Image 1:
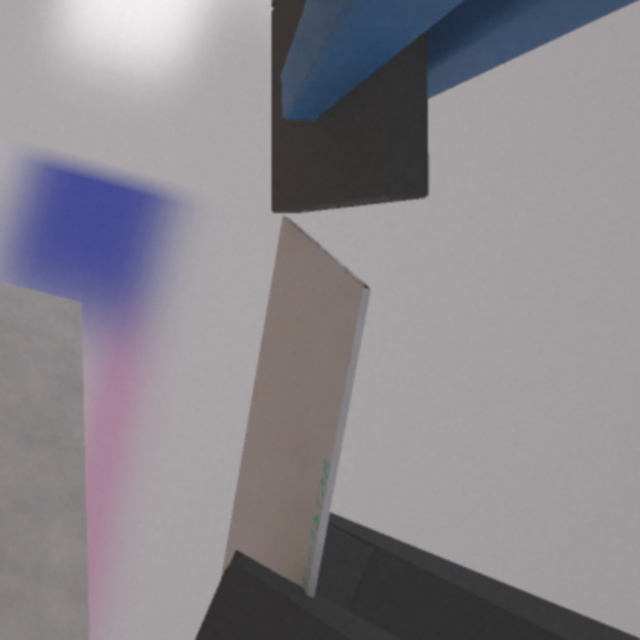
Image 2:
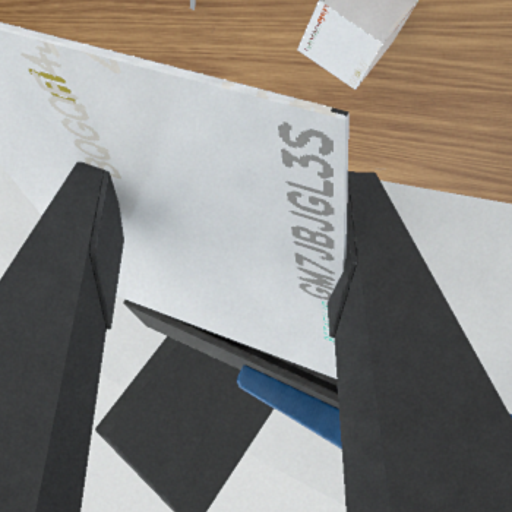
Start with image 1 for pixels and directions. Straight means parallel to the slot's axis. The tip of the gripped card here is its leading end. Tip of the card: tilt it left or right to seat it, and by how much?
Left by 10°

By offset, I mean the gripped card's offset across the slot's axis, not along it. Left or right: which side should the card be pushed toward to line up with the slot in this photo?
right

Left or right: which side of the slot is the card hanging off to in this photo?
left

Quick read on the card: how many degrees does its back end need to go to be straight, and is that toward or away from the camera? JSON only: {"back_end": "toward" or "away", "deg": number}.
{"back_end": "toward", "deg": 9}

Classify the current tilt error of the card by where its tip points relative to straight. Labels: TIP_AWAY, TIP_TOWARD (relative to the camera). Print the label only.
TIP_TOWARD

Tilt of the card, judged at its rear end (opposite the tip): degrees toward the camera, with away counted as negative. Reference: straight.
-9°

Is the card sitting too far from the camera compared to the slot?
Yes
